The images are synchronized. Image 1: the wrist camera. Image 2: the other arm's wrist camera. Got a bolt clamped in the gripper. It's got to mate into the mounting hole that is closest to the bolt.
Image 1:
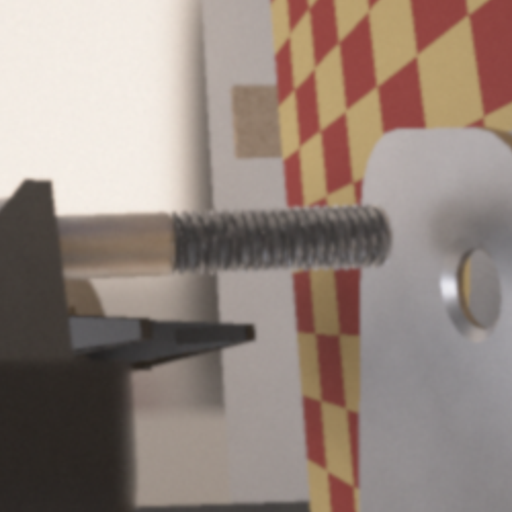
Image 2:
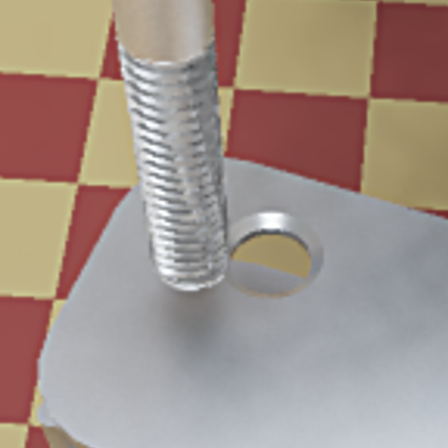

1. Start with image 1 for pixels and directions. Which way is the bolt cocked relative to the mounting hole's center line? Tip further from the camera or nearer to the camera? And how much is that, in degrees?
2° further
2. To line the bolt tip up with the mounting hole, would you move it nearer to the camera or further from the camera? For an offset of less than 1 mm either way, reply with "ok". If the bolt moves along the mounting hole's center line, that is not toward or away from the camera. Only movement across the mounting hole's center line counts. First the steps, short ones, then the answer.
Image 1: tip at (378, 235), mounting hole at (469, 288)
Image 2: tip at (191, 261), mounting hole at (270, 255)
Let g be the gap along the axis, d the offset away from image 1's camera, and s the offset downward in image 1
s ≈ -9.6 mm
In image 1 it looks 13.9 mm out along the axis: 0.87 g + 0.5 d + 0.02 s = 13.9
In image 2 it looks -0.4 mm out along the axis: 0.64 g - 0.75 d - 0.17 s = -0.4
Solving: g = 9.8 mm, d = 11.1 mm
Answer: Nearer
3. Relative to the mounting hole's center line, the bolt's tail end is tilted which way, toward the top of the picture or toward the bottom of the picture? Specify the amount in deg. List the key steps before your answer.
Tip at (378, 235)
50 mm back along its center line: (111, 245)
If it were straight, that would be at (110, 239)
The difference has a component of 5.8 px toward the bottom of the picture
At about 5.53 px/mm, that's 5.8 / 5.53 = 1.0 mm
Its tail end leans asin(1.0 / 50) = 1° that way, so its tip points toward the top of the picture
Answer: 1° down
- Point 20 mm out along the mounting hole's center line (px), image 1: (352, 291)
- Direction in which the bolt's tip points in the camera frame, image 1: [1.00, -0.03, 0.08]
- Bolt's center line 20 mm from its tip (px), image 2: (180, 159)
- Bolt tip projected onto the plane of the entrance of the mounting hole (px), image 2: (198, 302)
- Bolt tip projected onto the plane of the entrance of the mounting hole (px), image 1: (430, 234)
